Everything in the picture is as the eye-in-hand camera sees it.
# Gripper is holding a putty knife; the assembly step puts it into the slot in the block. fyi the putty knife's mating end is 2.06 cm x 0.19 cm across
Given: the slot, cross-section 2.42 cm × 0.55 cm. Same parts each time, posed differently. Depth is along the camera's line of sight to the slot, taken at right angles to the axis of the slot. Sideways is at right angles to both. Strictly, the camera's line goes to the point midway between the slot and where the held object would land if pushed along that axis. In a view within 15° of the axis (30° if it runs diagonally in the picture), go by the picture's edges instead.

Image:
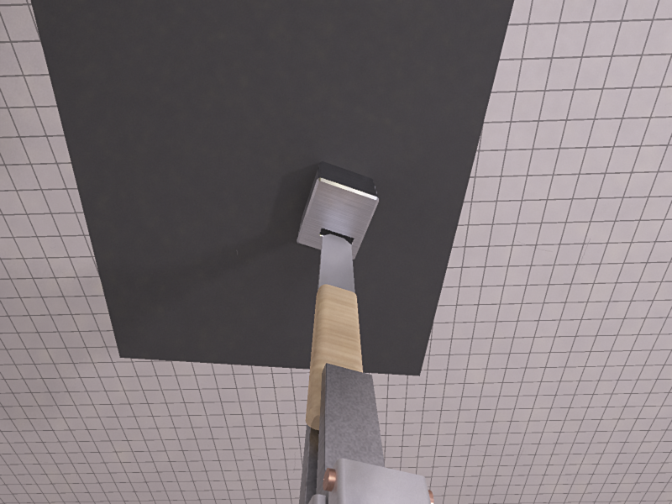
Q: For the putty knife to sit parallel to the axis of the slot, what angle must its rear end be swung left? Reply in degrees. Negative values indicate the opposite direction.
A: 0

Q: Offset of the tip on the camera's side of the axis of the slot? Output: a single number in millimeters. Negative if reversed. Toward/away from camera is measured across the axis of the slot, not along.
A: 0.0

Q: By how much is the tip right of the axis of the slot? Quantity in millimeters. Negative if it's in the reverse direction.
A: 0.0

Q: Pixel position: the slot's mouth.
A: (336, 236)

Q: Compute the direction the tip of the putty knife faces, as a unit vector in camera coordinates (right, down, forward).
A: [0.00, -0.47, 0.88]

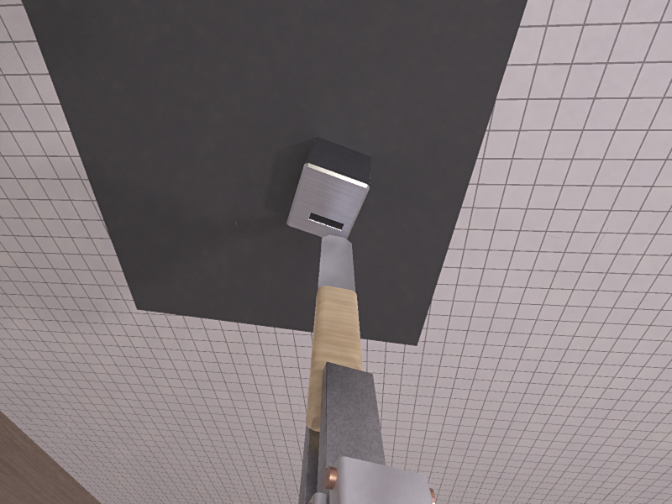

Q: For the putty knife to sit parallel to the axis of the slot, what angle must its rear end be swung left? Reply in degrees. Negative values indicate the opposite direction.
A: 4

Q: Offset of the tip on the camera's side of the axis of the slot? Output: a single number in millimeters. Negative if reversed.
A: -9.7

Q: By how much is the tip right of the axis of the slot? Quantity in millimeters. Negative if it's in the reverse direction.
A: 9.4

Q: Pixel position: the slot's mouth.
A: (326, 221)

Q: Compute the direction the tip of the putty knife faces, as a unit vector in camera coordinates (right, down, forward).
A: [0.00, -0.47, 0.88]

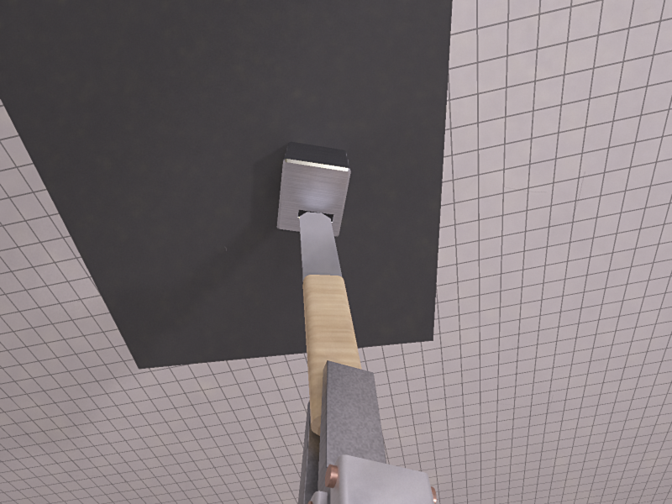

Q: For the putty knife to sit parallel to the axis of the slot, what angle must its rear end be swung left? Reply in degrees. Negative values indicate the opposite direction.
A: 4

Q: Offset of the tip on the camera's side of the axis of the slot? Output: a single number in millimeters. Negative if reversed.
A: 3.6

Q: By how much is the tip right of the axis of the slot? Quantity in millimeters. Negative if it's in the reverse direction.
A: -1.1

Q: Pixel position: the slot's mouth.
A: (315, 215)

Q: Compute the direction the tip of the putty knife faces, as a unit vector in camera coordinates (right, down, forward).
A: [-0.11, -0.58, 0.81]

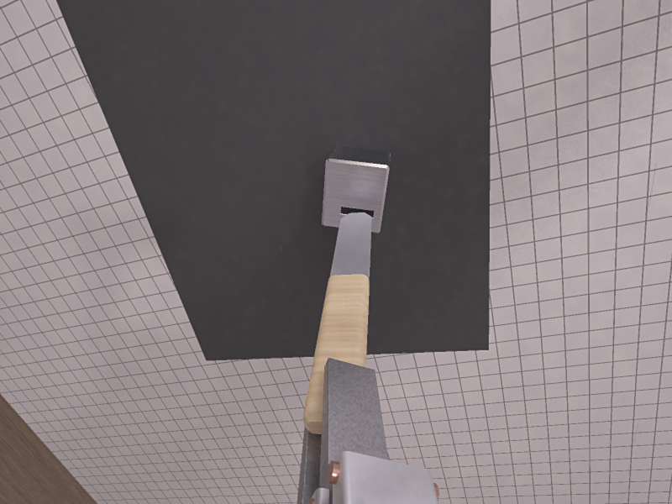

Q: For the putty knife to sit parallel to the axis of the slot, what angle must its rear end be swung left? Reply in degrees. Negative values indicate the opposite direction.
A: 4

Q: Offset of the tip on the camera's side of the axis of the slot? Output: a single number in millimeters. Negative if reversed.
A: 5.8

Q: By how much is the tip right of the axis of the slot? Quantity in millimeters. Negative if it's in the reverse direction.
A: 0.0

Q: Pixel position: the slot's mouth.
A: (357, 212)

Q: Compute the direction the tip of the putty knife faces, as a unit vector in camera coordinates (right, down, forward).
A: [0.10, -0.58, 0.81]

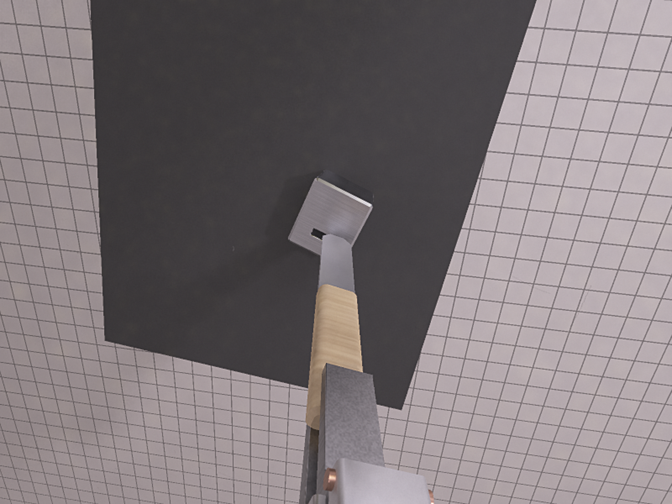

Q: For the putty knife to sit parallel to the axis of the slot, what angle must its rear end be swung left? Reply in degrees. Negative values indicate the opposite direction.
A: 9

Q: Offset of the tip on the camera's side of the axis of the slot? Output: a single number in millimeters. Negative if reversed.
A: 4.6

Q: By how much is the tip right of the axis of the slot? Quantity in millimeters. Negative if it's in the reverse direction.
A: 5.6

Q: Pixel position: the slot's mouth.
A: (327, 238)

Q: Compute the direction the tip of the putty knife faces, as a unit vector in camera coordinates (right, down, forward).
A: [0.00, -0.47, 0.88]

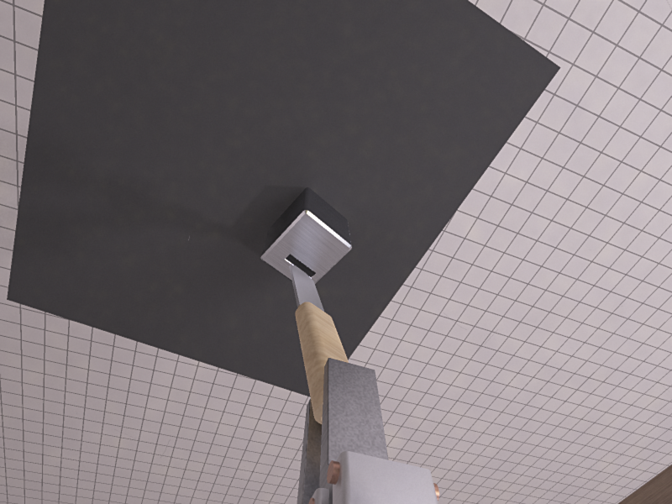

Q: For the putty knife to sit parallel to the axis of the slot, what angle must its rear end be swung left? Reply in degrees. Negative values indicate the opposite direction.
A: 7

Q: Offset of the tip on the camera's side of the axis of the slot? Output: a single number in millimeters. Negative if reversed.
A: -3.0

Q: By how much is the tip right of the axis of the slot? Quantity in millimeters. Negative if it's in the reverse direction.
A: -0.1

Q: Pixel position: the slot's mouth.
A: (300, 266)

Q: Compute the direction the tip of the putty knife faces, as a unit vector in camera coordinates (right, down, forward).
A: [-0.19, -0.31, 0.93]

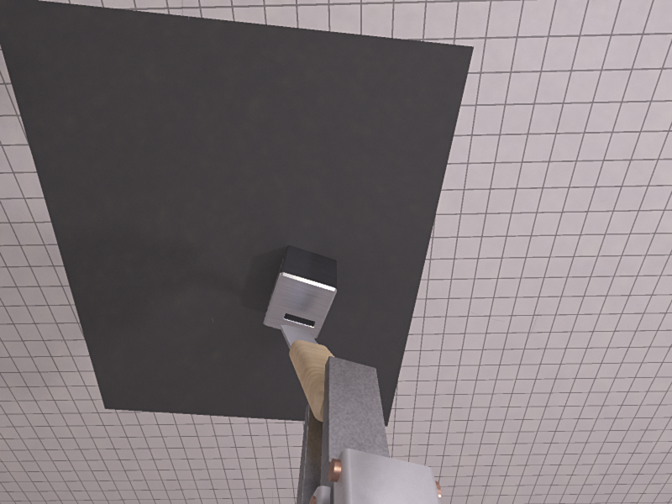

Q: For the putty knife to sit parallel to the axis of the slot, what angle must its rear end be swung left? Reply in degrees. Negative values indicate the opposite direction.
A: 8

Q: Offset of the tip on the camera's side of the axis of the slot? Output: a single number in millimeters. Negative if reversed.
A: 1.4

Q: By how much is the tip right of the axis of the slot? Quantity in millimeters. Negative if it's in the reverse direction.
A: -4.2

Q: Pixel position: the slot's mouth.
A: (299, 320)

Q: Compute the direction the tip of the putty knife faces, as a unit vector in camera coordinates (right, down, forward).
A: [-0.23, -0.02, 0.97]

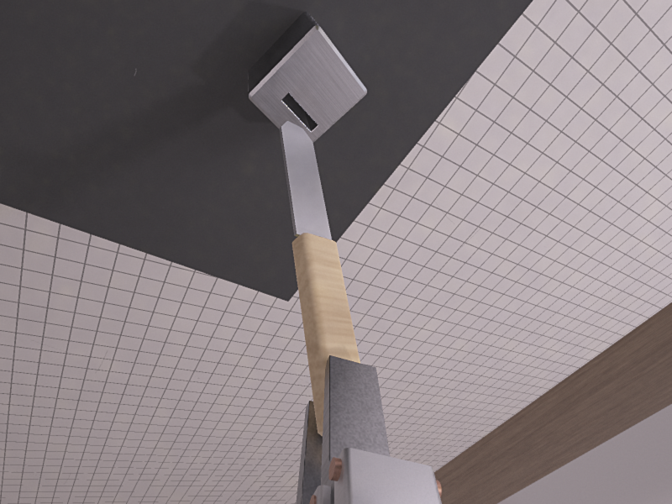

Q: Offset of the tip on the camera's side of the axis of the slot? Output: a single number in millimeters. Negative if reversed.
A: -2.2

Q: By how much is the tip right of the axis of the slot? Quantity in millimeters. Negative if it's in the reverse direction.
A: -4.9

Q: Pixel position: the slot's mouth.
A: (300, 113)

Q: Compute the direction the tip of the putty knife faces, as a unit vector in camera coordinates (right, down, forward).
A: [-0.17, -0.87, 0.46]
